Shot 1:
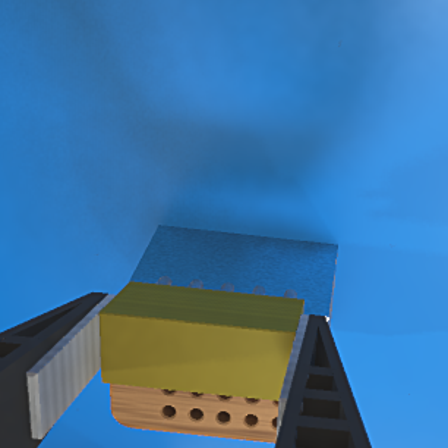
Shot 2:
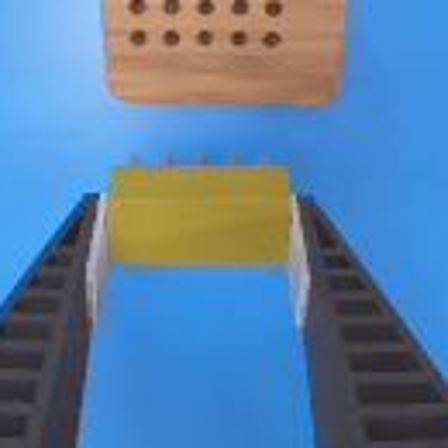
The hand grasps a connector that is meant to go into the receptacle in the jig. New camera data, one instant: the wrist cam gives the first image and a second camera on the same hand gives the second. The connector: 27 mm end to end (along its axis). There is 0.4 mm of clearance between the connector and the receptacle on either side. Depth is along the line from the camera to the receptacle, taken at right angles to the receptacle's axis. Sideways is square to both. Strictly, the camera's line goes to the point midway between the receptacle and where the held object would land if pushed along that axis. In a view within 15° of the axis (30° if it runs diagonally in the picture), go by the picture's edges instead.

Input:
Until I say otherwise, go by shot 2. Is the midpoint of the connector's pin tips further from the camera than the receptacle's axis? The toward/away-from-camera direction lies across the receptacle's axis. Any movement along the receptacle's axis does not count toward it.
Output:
yes
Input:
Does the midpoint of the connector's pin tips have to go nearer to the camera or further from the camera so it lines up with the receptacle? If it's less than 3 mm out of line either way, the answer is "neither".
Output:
nearer
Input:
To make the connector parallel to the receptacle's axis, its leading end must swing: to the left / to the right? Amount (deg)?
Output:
0°
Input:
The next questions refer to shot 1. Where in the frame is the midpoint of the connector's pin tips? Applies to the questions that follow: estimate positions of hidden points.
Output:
(227, 302)
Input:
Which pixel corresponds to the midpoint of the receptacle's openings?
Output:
(224, 406)
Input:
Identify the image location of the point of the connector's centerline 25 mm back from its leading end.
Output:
(198, 354)
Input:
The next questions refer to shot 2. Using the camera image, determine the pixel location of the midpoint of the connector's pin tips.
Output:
(198, 172)
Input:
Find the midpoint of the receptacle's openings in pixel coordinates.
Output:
(205, 24)
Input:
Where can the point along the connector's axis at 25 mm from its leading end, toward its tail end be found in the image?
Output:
(197, 229)
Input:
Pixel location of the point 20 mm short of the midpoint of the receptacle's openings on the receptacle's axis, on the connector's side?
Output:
(206, 56)
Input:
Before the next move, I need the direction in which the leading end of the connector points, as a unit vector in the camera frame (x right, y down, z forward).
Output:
[0.02, -0.55, 0.84]
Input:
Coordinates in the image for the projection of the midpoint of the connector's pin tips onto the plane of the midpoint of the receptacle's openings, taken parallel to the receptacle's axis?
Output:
(198, 158)
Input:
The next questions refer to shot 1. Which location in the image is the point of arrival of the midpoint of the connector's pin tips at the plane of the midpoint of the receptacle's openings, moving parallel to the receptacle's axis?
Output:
(234, 290)
